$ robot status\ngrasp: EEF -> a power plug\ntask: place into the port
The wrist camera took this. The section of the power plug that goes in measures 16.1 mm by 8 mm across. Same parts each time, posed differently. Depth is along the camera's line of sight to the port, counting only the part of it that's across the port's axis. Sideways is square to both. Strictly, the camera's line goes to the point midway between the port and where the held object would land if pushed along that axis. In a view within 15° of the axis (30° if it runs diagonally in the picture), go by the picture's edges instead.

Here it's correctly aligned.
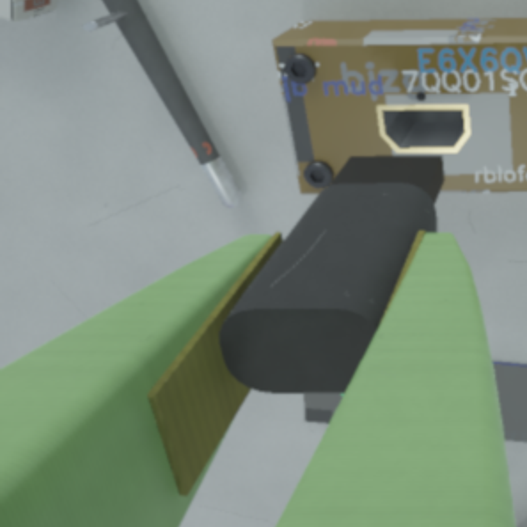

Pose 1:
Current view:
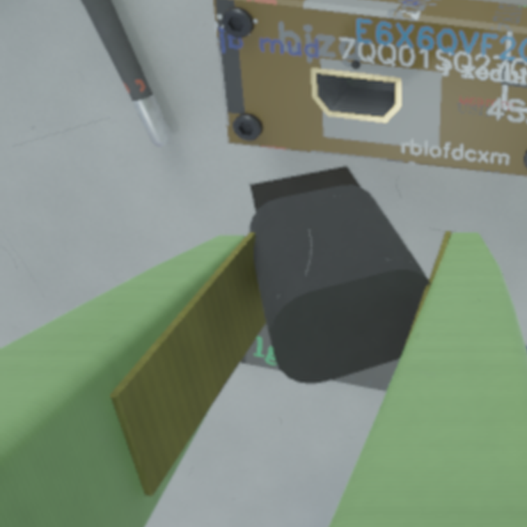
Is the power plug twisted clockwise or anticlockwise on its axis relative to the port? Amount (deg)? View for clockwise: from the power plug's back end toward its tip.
8 deg anticlockwise
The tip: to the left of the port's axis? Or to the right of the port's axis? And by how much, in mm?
1.0 mm left
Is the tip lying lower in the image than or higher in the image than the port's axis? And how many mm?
5.9 mm lower
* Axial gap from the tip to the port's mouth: 32.0 mm

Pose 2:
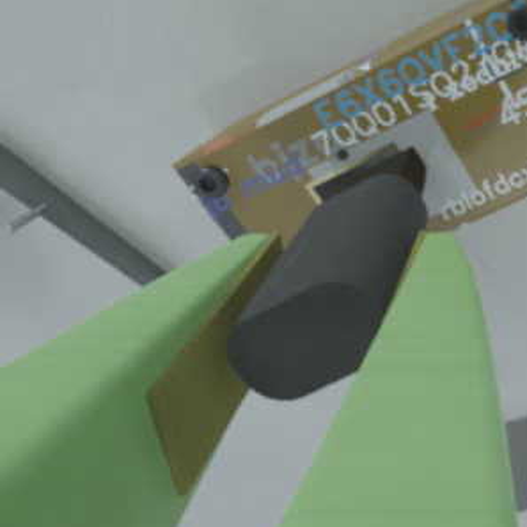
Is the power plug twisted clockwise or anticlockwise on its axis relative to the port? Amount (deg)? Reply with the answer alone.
0 deg
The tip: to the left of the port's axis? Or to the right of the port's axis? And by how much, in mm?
2.7 mm right
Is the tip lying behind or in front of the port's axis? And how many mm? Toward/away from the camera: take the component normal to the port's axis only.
3.0 mm in front
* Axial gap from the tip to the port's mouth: 0.5 mm

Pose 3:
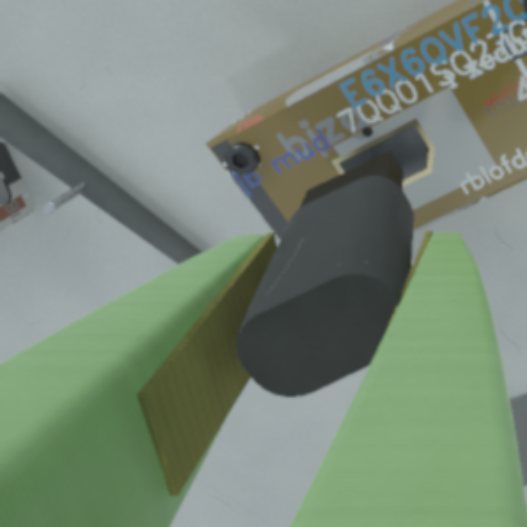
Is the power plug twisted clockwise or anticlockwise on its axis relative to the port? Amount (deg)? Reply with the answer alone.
4 deg clockwise
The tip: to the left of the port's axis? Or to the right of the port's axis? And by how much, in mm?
3.2 mm left
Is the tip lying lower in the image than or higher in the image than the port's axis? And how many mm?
1.5 mm lower
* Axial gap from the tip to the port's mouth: 8.1 mm

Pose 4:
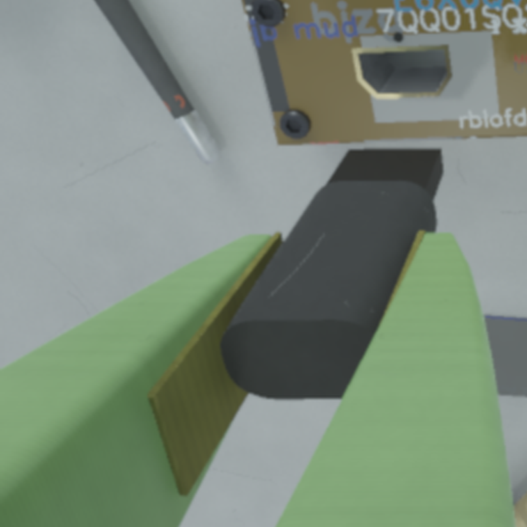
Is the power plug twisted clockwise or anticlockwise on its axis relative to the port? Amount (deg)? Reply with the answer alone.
2 deg clockwise
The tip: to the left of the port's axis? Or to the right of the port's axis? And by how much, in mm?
7.4 mm right
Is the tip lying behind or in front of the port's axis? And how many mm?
7.8 mm behind
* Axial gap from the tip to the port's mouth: 20.1 mm

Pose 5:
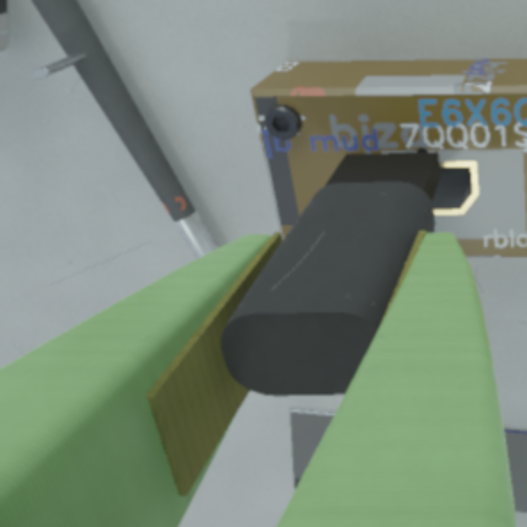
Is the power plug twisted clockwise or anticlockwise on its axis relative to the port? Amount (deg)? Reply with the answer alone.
0 deg
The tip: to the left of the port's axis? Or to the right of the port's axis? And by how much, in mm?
6.1 mm left
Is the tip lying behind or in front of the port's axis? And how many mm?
1.0 mm in front
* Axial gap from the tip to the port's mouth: 1.3 mm

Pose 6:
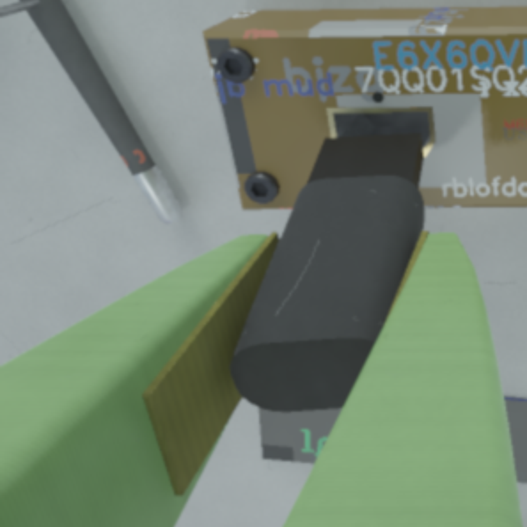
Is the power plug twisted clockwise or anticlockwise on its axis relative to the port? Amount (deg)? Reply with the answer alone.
0 deg
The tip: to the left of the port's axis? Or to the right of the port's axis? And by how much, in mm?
0.2 mm left
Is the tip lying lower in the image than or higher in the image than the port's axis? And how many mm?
1.9 mm lower
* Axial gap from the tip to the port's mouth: 4.2 mm

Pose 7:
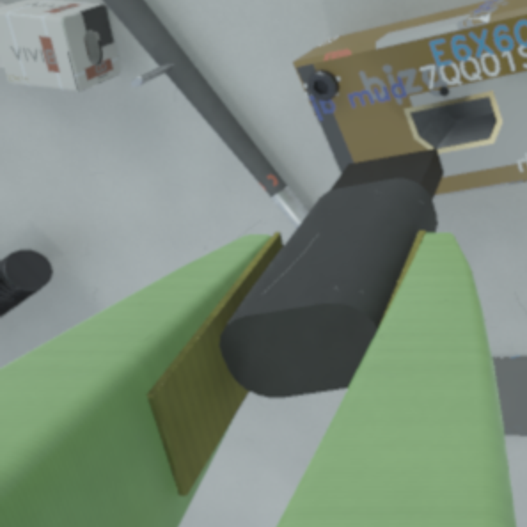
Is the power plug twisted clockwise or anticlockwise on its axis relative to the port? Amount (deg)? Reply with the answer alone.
4 deg clockwise
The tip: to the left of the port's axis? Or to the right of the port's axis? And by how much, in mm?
5.7 mm left
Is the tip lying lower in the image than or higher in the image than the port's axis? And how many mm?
3.1 mm lower
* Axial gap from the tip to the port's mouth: 16.7 mm
